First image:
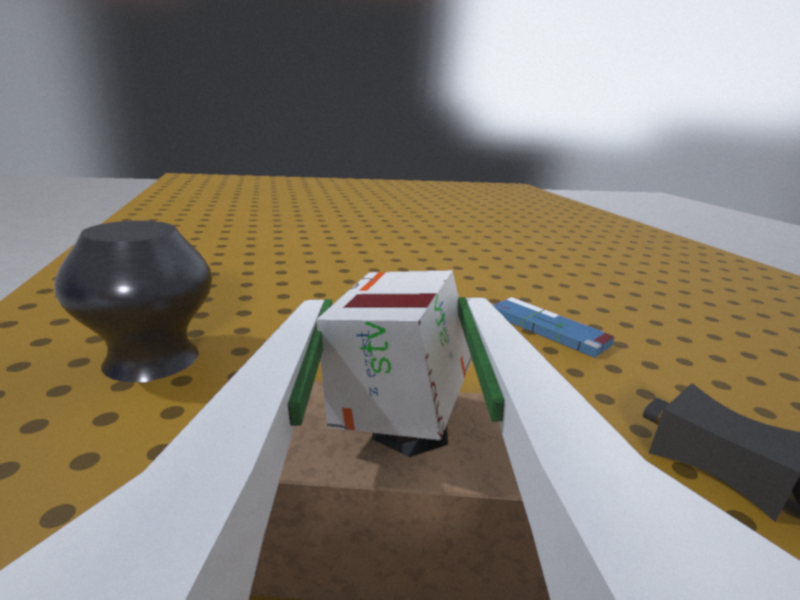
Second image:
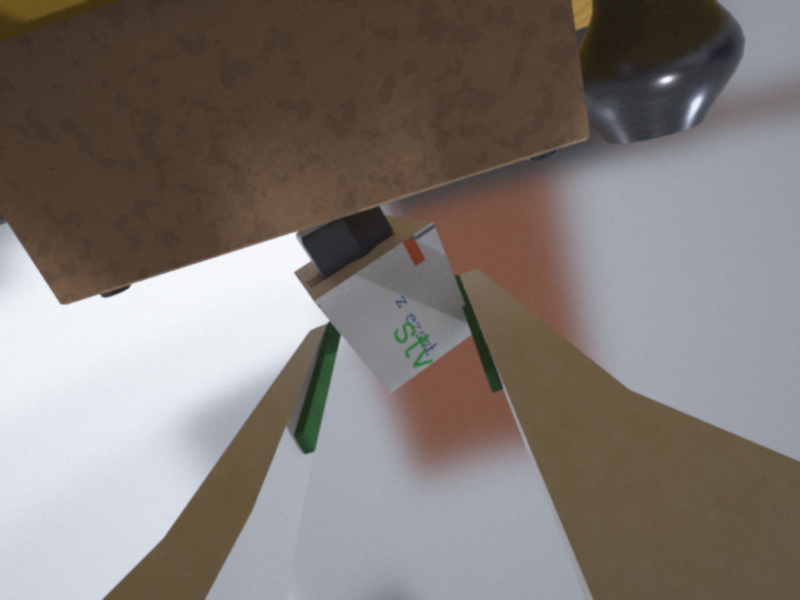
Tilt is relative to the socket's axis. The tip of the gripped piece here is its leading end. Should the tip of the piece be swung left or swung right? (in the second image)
It should be swung right.
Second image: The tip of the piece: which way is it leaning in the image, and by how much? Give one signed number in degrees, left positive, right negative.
12°
